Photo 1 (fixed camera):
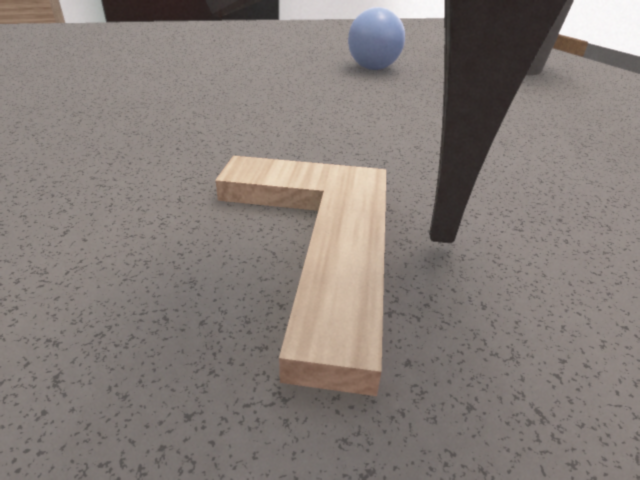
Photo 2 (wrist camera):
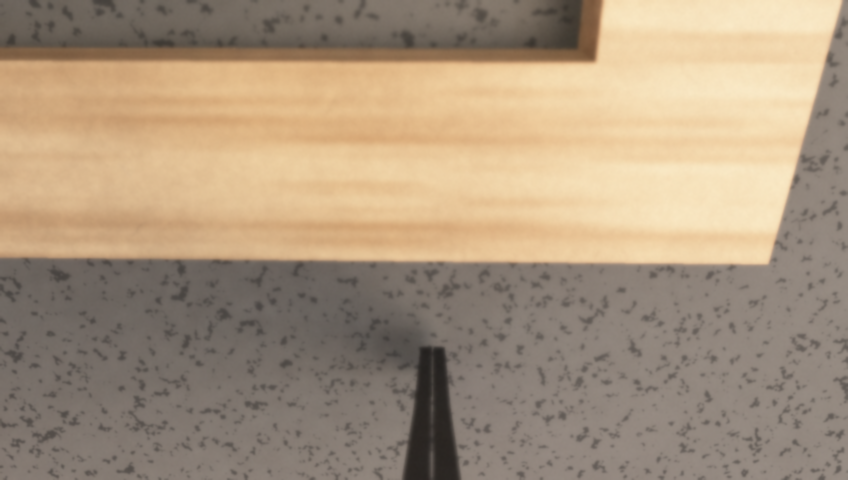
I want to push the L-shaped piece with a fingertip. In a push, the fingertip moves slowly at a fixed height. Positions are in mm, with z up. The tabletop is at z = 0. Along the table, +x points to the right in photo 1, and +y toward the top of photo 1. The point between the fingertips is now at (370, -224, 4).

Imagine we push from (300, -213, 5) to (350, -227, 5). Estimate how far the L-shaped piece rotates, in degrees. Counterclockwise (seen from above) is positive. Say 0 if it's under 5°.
0
